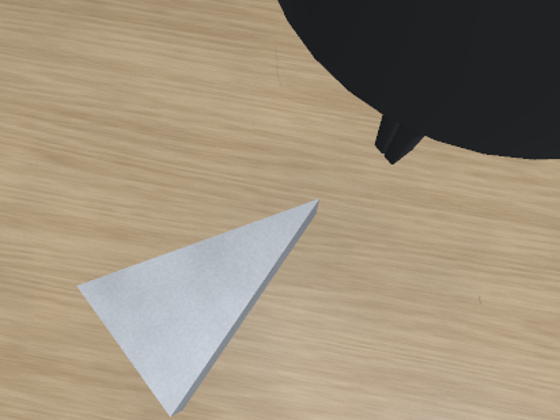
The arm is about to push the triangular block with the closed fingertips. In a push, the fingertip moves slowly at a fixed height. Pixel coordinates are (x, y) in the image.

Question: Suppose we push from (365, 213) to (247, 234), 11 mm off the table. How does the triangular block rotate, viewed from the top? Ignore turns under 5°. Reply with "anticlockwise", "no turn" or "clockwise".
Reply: anticlockwise

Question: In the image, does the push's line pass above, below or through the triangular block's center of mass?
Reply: Above it

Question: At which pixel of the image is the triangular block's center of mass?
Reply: (195, 300)

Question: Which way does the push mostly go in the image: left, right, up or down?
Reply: left
